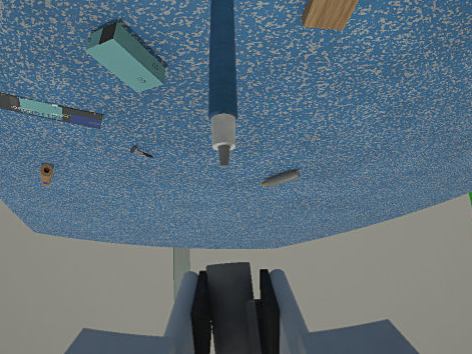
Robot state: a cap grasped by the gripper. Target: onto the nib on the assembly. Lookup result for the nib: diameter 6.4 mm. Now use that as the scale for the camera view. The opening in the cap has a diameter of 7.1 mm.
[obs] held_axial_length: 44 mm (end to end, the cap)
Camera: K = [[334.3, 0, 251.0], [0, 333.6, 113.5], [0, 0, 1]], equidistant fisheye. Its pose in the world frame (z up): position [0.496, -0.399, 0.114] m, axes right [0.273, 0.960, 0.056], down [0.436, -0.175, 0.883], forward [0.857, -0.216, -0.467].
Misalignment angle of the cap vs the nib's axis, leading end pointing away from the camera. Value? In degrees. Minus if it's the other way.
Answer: 0

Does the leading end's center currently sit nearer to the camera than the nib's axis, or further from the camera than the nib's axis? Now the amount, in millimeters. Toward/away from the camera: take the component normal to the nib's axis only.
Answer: 2 mm further

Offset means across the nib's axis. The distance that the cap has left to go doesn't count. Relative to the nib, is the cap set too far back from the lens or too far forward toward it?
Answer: Too far back from the lens, 2 mm.

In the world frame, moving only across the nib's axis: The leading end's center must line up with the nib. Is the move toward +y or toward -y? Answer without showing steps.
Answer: +y

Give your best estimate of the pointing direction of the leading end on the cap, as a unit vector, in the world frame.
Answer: [-0.01, -0.05, -1.00]

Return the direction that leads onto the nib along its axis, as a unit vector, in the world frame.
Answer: [0.00, 0.00, -1.00]

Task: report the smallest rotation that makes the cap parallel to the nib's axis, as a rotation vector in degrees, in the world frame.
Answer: [3, -1, 0]

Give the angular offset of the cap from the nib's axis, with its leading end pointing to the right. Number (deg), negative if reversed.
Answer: -3

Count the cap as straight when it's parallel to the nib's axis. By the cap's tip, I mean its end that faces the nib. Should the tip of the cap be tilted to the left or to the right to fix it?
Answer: The tip should be tilted to the right.

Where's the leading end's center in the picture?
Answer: x=227, y=263

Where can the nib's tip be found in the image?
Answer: x=224, y=166

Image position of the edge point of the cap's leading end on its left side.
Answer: x=205, y=265

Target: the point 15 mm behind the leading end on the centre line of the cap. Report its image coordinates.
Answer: x=234, y=326

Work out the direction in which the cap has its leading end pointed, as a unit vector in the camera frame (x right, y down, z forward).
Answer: [-0.11, -0.88, 0.47]

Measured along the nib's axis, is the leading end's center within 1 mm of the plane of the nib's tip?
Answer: No

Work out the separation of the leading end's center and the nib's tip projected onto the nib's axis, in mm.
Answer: 23

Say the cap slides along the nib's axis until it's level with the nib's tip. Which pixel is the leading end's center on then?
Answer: x=224, y=169

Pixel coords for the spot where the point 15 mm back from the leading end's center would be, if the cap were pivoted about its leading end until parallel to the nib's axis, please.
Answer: x=230, y=326

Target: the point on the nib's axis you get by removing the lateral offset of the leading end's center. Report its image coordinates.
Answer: x=227, y=263
